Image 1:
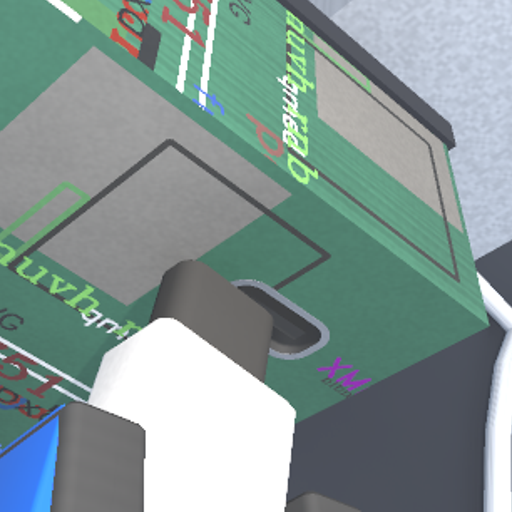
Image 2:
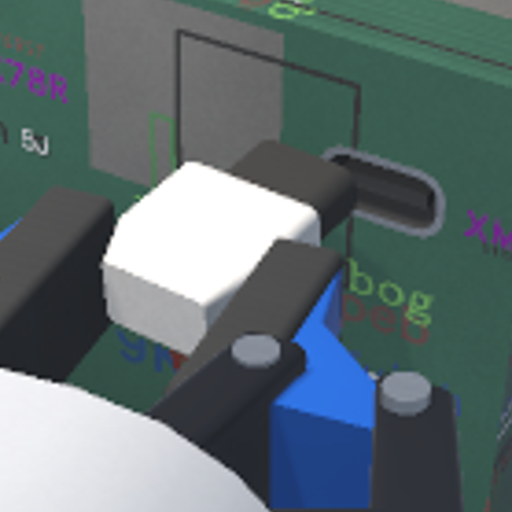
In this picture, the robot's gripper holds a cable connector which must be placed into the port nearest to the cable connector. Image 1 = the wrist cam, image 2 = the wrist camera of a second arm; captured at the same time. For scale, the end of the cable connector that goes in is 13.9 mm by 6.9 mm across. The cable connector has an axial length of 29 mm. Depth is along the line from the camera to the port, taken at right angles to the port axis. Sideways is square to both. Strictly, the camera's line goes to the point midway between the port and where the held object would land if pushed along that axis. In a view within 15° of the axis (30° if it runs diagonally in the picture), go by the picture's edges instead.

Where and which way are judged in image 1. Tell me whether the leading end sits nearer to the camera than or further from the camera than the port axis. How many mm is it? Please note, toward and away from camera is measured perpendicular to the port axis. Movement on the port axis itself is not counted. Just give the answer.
nearer, 6.1 mm
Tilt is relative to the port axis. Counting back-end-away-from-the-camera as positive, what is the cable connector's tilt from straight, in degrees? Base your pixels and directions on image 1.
-2 degrees
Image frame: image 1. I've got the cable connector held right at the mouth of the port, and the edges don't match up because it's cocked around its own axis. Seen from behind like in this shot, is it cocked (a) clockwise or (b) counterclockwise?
b
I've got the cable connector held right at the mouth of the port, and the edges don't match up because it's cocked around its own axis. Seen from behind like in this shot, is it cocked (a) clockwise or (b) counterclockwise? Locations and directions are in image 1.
b
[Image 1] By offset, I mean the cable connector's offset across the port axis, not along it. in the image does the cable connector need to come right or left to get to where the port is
right
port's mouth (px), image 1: [268, 320]
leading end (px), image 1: [218, 299]
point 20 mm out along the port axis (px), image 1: [264, 491]
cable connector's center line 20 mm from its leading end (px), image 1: [179, 468]
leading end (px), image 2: [307, 175]
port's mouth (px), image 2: [381, 191]
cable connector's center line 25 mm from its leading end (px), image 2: [178, 290]
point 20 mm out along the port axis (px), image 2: [300, 283]
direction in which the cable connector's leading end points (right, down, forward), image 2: [0.57, -0.54, 0.62]
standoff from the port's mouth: 2.0 mm
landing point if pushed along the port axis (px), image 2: [315, 166]
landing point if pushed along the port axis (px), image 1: [219, 284]
